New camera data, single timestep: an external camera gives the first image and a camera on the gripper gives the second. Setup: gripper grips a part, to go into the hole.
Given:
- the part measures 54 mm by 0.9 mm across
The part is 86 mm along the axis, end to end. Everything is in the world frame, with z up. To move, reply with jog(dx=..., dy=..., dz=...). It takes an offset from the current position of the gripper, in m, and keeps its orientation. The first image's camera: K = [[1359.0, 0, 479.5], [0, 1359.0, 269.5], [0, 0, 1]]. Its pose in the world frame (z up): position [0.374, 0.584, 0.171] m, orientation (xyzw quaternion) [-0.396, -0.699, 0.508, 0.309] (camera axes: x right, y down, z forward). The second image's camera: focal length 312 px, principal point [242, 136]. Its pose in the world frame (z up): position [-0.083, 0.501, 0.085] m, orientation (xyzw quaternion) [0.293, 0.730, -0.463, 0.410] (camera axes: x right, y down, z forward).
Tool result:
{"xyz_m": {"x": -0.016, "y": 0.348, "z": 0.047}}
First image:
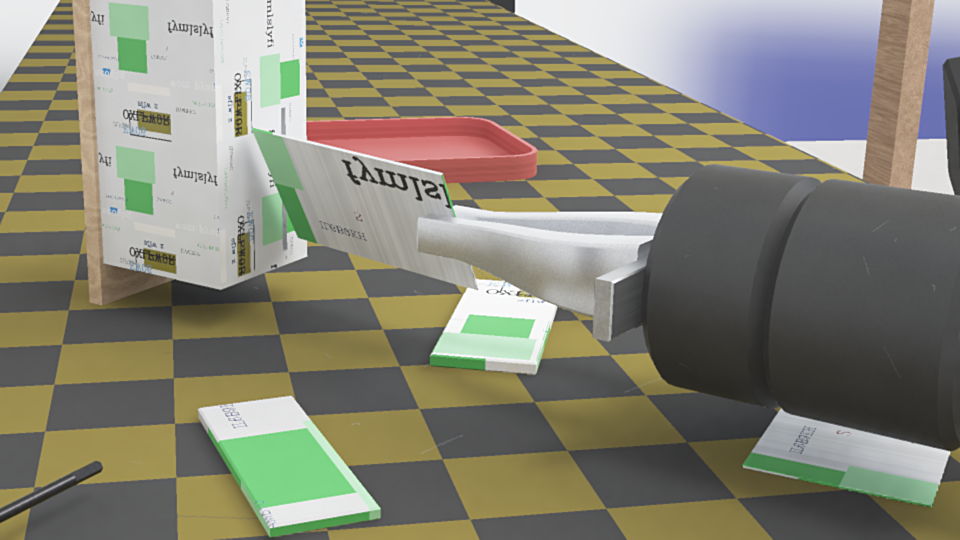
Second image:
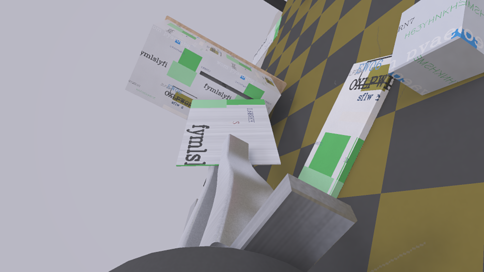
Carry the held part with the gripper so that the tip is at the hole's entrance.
jog(dx=-0.008, dy=-0.002, dz=0.000)

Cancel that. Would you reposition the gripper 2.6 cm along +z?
jog(dx=0.000, dy=0.000, dz=0.026)
